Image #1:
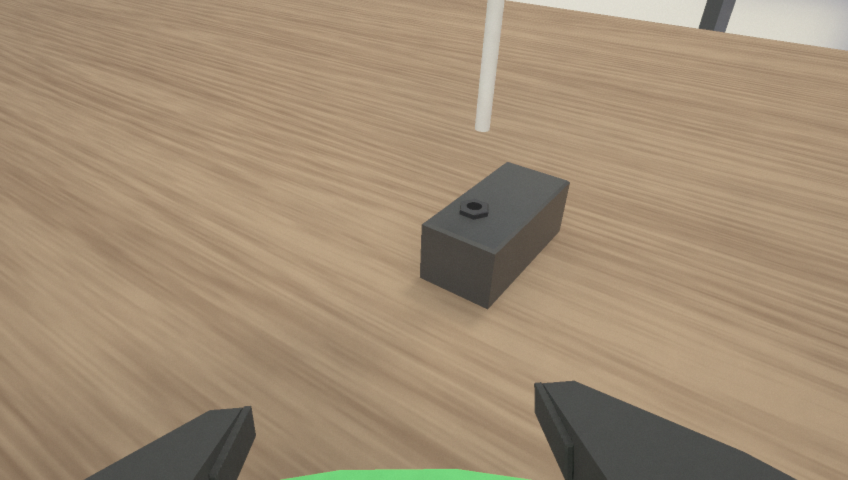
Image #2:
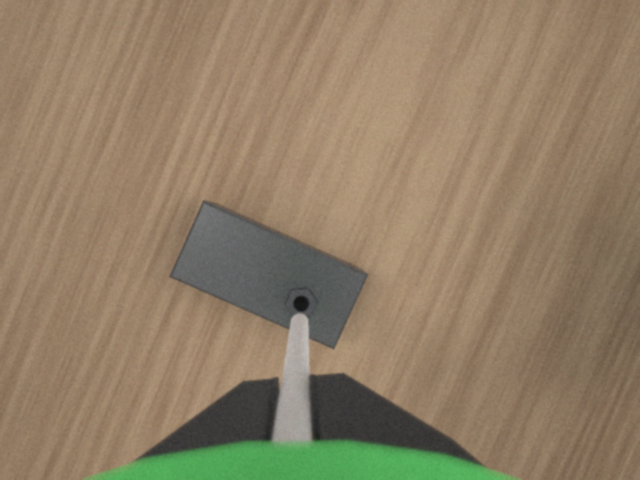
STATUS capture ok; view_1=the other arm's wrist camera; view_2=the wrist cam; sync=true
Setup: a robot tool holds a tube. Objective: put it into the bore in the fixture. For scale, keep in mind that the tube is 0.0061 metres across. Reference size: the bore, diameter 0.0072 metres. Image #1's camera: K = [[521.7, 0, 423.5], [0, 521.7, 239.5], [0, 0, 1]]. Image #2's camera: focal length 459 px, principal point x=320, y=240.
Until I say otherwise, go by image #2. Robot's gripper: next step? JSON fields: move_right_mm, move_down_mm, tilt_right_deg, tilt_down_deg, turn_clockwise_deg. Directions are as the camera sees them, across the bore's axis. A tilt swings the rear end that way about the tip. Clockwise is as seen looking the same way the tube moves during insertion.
{"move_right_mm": 0.4, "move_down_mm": -0.1, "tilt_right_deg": 0, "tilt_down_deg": 0, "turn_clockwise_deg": 0}

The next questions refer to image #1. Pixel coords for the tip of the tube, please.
x=482, y=128

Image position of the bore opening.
x=474, y=206

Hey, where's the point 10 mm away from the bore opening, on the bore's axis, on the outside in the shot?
x=476, y=186

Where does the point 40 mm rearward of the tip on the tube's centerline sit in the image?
x=493, y=27

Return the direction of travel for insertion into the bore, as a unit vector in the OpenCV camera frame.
[-0.03, 0.82, 0.56]

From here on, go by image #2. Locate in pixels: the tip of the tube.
x=299, y=322

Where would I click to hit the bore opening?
x=301, y=303

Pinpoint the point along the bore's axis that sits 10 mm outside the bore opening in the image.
x=301, y=307

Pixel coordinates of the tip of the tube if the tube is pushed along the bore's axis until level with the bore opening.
x=300, y=303

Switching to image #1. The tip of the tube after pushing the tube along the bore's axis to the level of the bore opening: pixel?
x=474, y=205

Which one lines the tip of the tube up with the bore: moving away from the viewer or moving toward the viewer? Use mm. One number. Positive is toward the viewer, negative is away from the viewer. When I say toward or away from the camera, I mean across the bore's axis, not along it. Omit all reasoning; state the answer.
0
